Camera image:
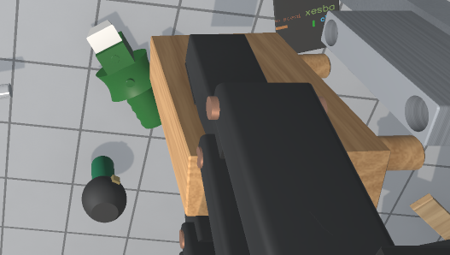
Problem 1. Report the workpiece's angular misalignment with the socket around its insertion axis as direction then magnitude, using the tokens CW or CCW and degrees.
CCW 3
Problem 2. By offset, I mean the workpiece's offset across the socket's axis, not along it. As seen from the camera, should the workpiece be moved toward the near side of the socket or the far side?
far
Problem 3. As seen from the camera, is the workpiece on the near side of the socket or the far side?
near
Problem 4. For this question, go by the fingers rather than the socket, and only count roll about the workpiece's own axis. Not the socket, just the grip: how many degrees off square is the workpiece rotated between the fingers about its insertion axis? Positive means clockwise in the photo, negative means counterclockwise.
-15°
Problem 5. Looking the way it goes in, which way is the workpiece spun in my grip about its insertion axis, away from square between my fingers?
Counterclockwise
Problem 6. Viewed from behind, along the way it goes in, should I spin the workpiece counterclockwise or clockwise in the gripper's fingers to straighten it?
clockwise
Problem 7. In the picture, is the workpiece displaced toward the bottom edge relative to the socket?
Yes
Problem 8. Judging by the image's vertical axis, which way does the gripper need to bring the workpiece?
Up
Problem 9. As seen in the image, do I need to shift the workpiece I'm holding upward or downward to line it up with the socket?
upward
